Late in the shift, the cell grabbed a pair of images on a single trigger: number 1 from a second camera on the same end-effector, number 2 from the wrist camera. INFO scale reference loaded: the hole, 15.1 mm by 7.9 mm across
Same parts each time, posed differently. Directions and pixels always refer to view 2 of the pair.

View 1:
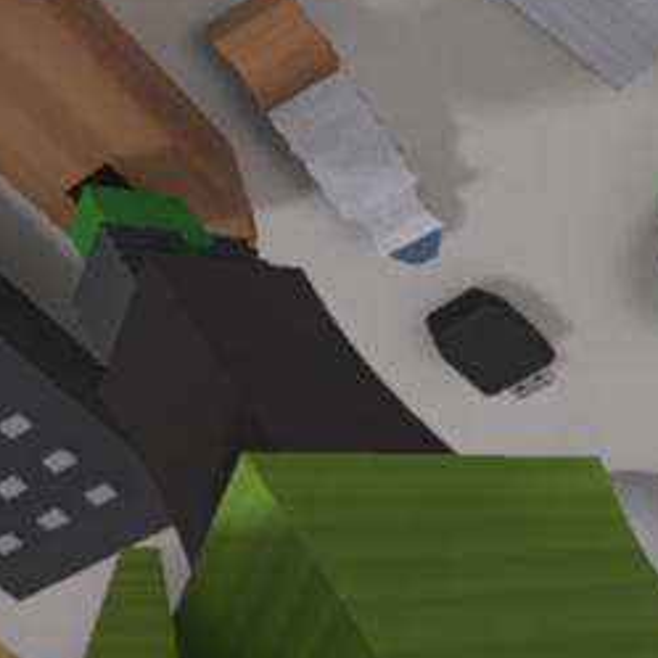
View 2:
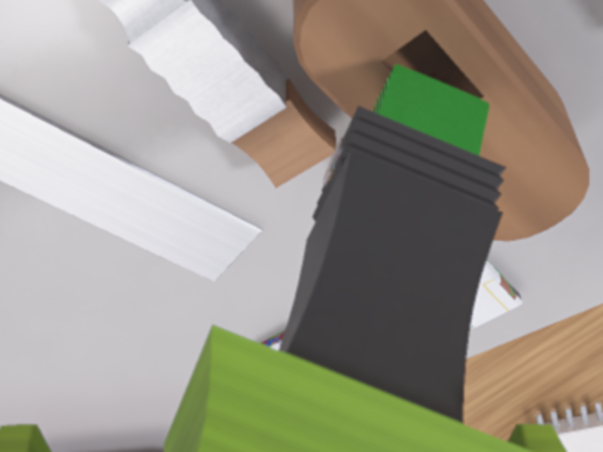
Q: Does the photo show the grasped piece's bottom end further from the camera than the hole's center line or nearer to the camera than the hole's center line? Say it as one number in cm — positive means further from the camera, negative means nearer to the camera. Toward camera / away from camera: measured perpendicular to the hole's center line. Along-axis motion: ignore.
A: +0.15
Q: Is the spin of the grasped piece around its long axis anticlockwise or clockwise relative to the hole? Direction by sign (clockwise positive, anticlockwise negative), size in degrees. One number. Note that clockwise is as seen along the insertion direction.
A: -32
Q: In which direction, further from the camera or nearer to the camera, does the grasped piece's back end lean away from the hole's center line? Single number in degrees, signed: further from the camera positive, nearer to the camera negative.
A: +1
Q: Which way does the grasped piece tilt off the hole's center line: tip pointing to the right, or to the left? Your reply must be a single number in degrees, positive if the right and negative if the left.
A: +17
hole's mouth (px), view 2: (433, 79)
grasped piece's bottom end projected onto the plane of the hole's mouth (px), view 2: (430, 89)

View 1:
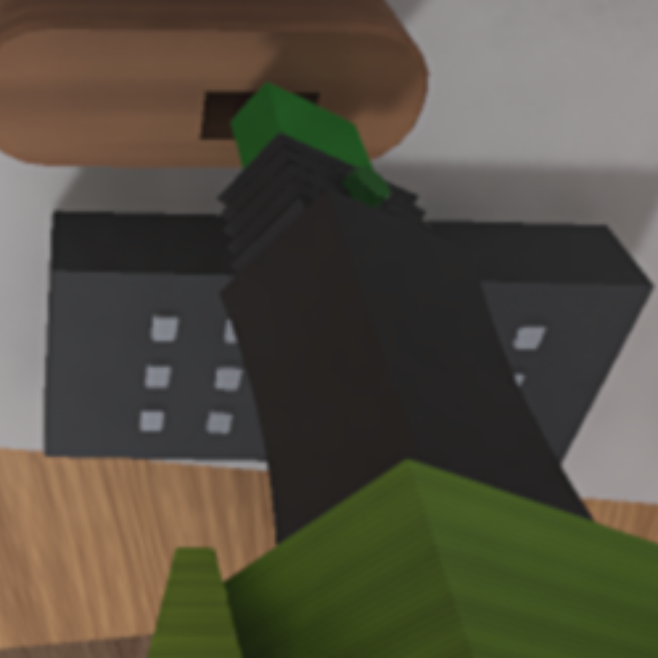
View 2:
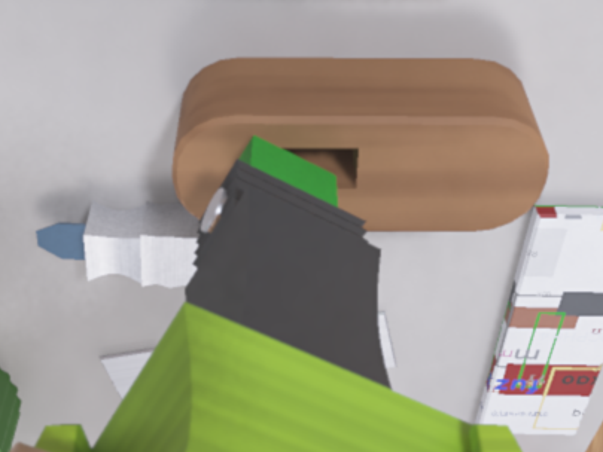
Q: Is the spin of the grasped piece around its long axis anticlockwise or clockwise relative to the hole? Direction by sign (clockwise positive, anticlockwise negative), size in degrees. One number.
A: +29
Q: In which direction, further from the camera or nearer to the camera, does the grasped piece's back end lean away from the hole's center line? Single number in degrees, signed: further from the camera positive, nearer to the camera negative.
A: -6
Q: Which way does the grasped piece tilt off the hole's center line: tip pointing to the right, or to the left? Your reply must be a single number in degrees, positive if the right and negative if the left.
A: 0
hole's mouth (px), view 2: (310, 168)
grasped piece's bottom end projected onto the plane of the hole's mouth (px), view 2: (283, 168)

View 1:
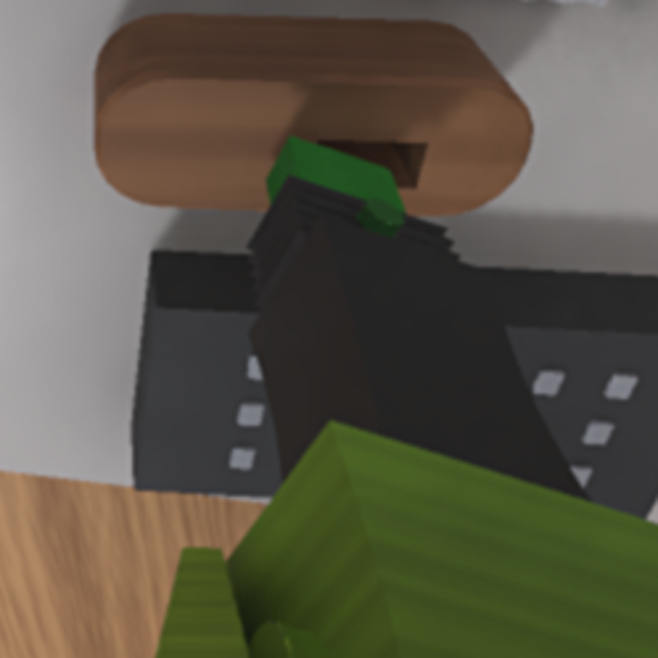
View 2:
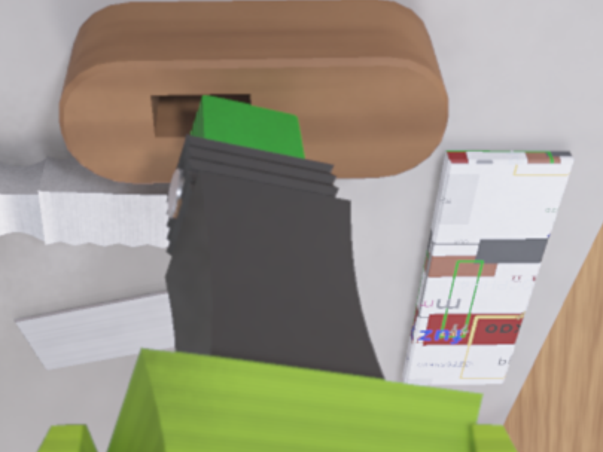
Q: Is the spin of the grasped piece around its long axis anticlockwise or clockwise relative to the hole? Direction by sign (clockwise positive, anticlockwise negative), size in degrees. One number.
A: +18
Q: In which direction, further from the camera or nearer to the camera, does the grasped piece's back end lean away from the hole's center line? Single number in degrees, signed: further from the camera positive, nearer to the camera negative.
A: 0
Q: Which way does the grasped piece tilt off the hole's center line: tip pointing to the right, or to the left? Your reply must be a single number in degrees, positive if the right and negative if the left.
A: -3
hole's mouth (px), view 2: (202, 115)
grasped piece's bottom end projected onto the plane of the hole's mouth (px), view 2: (243, 115)

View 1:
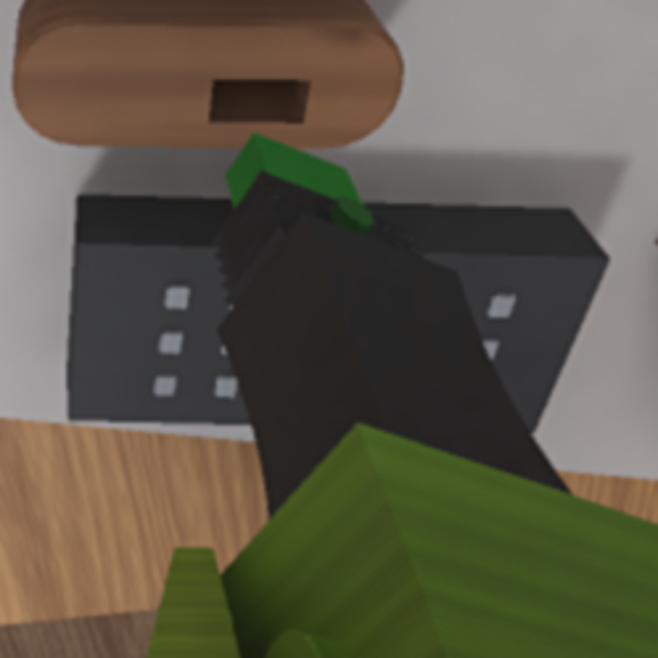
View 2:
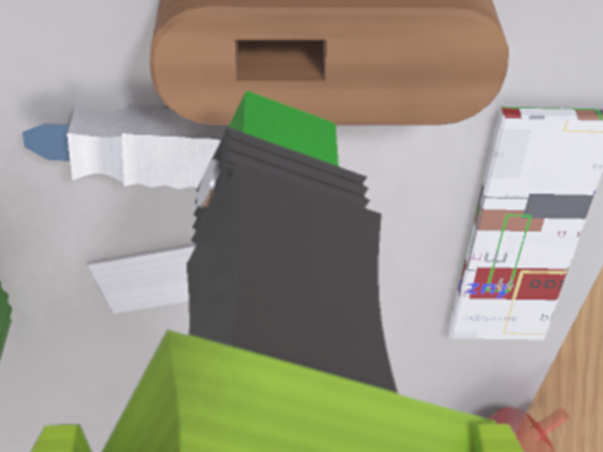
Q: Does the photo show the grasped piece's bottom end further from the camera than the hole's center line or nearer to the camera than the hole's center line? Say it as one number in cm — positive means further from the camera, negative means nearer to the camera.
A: 0.00
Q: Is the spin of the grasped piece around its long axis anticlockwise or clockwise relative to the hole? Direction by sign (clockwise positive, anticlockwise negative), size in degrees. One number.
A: +24
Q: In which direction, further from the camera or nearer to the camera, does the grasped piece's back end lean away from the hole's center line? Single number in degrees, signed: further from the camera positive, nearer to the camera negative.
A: 0
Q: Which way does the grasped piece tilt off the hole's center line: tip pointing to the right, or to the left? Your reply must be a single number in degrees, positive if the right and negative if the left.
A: 0
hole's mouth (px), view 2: (280, 60)
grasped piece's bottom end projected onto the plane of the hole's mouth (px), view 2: (280, 60)

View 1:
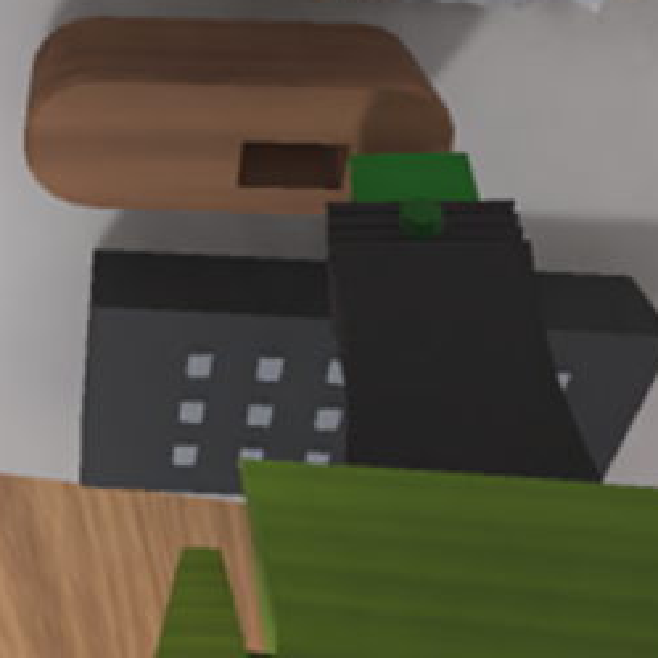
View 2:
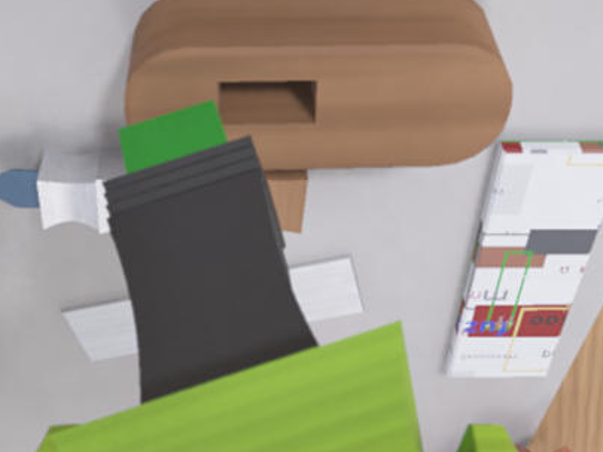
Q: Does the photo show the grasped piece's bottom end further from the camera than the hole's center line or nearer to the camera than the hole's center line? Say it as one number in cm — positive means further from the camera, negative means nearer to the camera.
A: +0.29
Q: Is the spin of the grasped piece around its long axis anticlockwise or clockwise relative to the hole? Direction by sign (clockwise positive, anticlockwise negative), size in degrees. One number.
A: -12
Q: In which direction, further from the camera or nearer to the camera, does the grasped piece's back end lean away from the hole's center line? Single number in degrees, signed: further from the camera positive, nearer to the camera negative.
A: -1
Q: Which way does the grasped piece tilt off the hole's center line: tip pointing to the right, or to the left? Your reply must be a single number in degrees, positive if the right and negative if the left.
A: -12
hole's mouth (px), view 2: (267, 102)
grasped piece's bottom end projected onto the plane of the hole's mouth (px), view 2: (174, 115)

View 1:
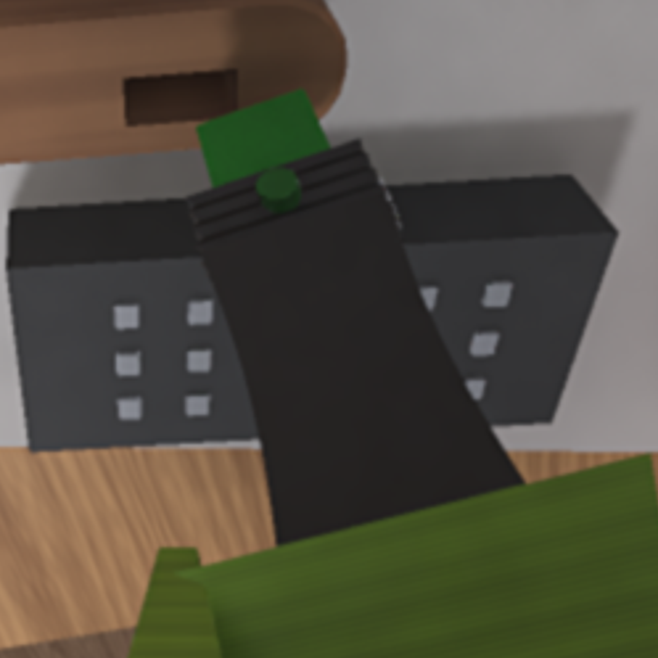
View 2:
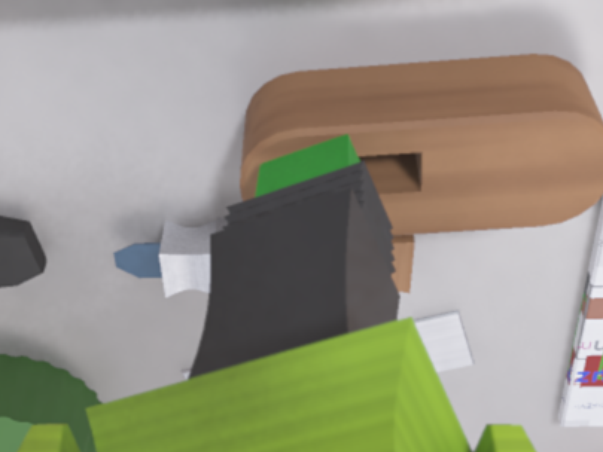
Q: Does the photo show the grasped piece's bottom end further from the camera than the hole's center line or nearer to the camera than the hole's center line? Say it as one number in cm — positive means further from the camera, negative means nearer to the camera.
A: -0.40
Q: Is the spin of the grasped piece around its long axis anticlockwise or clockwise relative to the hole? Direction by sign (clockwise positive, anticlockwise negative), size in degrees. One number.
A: -18
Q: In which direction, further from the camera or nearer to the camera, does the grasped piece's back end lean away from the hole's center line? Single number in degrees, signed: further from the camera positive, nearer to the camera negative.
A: -5
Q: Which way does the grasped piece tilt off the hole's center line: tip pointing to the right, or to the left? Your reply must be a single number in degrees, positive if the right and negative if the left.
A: +2
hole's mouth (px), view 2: (374, 175)
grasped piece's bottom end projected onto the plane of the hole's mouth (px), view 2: (312, 159)
